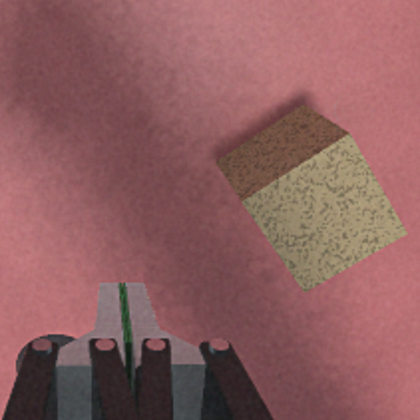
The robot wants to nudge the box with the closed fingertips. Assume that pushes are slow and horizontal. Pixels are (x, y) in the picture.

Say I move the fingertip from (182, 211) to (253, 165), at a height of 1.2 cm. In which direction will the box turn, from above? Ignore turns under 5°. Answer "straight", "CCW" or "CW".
CW
